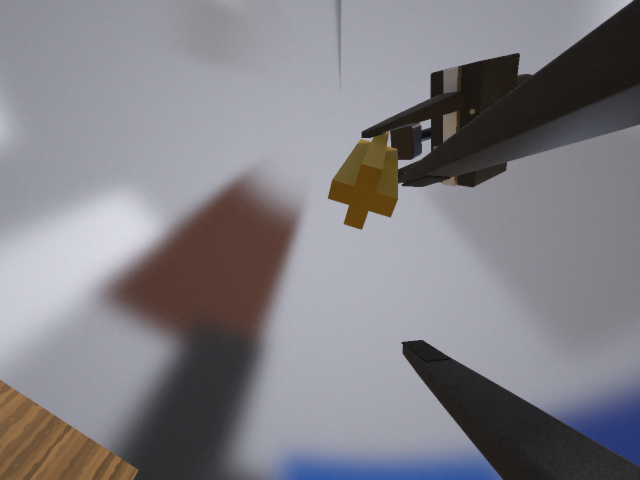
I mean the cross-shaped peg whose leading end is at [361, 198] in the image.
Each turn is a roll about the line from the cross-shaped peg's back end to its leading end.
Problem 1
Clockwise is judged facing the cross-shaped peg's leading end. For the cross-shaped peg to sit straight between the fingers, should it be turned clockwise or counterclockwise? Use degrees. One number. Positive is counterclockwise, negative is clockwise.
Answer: 24
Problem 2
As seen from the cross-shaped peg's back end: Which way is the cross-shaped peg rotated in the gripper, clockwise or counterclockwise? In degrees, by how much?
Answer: 24° counterclockwise
